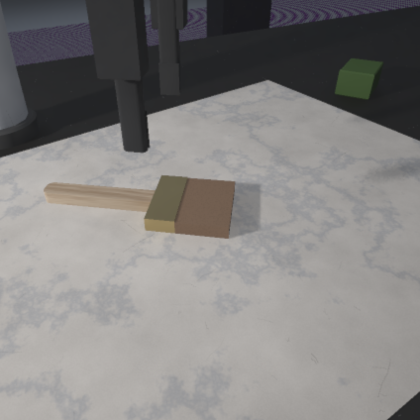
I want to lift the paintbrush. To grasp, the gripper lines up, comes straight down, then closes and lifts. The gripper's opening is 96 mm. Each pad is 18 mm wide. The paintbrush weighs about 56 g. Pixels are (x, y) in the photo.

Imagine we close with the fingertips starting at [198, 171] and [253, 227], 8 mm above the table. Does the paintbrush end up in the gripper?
No
